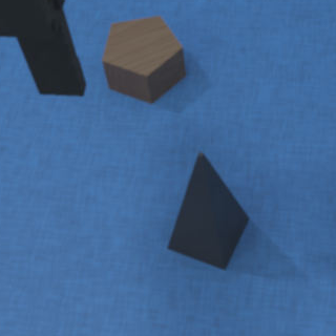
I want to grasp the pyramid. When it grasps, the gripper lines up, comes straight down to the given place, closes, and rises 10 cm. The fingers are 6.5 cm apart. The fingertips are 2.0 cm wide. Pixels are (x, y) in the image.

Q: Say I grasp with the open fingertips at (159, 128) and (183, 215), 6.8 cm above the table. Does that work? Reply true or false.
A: false
